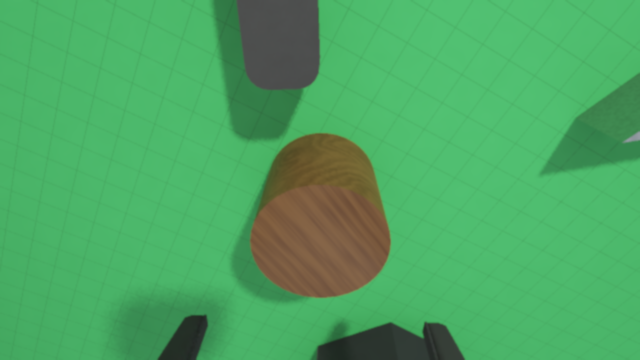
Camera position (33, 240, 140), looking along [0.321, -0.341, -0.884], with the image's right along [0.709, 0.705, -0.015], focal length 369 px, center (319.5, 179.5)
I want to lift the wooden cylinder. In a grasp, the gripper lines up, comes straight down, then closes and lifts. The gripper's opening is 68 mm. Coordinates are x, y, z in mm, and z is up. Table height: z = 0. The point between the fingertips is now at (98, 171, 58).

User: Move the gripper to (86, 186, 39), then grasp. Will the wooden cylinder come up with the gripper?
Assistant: Yes.
